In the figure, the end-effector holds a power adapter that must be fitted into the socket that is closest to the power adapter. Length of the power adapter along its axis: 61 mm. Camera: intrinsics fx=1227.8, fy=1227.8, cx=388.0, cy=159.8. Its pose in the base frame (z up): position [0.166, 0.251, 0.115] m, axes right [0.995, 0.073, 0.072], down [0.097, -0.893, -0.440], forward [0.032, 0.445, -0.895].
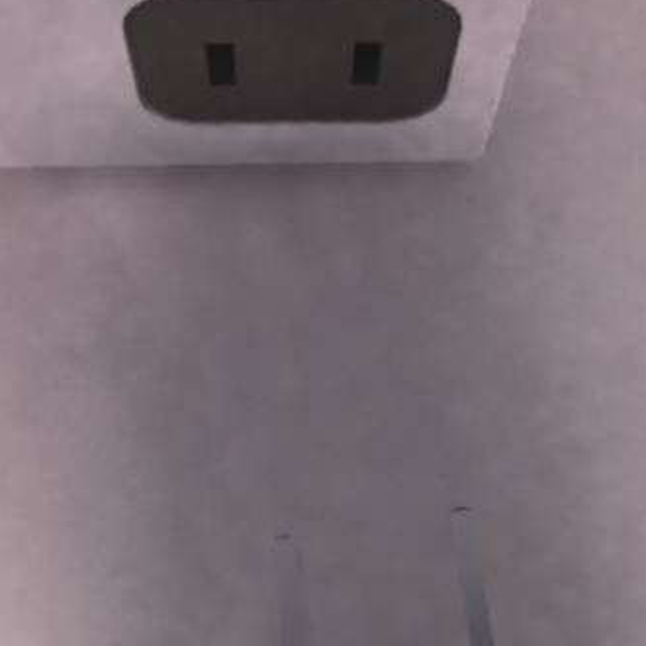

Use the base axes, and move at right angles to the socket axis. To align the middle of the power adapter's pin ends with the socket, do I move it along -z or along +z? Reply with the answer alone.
-z

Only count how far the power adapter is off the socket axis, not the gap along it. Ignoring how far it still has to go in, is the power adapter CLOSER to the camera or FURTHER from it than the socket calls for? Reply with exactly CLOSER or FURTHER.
CLOSER

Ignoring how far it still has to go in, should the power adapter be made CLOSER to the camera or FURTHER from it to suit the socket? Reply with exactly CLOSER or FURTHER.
FURTHER

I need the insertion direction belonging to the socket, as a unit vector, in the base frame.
[-0.12, 0.99, 0.00]

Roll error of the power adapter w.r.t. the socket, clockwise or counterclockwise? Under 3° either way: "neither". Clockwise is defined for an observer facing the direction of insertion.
Counterclockwise

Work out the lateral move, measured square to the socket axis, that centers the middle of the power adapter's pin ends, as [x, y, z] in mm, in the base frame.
[-5.0, -0.6, -0.9]

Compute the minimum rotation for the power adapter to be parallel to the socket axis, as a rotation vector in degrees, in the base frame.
[0, 0, -5]

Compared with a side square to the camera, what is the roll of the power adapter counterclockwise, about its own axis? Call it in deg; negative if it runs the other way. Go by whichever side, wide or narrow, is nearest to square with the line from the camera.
2

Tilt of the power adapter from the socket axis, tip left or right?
Left

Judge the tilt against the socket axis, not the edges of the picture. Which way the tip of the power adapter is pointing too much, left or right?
It points too much to the left.
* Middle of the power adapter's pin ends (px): (373, 527)
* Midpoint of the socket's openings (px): (294, 64)
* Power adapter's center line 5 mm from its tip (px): (383, 598)
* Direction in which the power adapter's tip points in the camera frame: [-0.15, -0.89, 0.43]
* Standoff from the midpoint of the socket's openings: 39.8 mm
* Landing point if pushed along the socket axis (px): (352, 58)
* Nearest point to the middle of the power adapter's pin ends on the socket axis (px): (303, 532)
